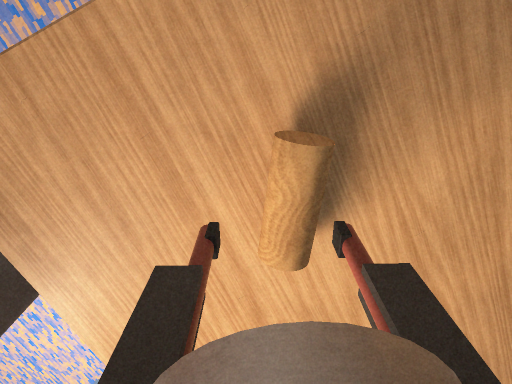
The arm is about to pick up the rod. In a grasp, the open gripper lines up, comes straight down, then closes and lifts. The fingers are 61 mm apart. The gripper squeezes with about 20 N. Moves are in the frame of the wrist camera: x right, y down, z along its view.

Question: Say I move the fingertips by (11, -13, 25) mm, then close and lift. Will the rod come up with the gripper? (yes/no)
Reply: no

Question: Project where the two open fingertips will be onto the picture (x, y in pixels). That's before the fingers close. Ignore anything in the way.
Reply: (242, 207) and (340, 206)

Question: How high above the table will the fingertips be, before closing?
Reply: 31 mm

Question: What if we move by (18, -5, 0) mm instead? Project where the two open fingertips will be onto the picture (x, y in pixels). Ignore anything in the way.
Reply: (253, 224) and (365, 222)

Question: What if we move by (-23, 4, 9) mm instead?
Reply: (180, 238) and (287, 237)

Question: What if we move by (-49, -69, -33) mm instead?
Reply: (98, 85) and (238, 83)

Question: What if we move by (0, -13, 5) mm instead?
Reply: (221, 207) and (330, 206)

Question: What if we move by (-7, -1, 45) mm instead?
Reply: (216, 222) and (305, 221)

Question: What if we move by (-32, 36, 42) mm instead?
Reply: (180, 278) and (270, 277)

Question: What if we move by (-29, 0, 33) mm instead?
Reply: (181, 226) and (275, 225)
